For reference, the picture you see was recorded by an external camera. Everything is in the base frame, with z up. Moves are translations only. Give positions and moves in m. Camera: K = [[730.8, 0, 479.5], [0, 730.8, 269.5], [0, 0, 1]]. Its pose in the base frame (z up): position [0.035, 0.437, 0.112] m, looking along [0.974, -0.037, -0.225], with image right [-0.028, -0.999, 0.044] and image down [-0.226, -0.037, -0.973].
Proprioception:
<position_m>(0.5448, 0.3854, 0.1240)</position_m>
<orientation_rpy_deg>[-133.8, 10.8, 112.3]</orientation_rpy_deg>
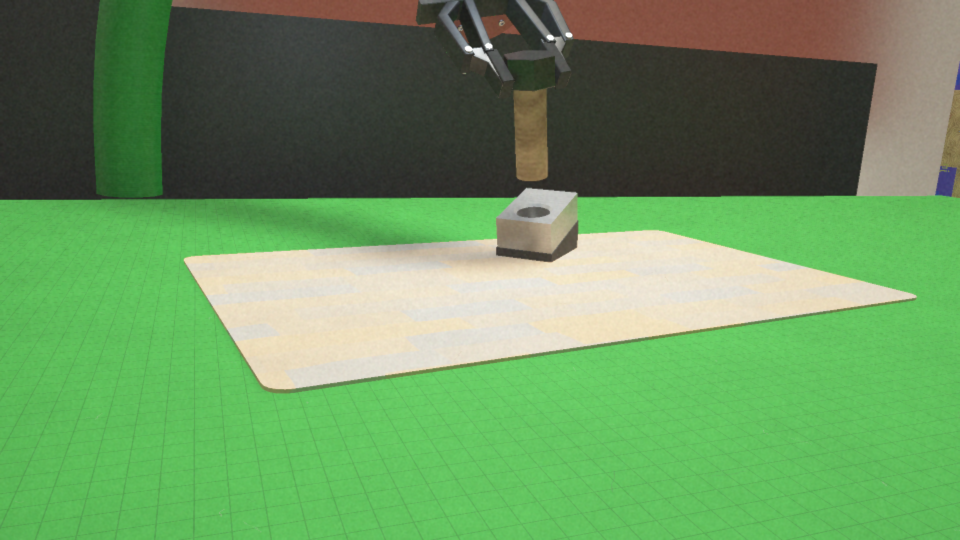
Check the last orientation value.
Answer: [-133.8, 10.8, 112.3]
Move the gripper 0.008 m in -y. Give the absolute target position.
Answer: (0.5448, 0.3774, 0.1240)
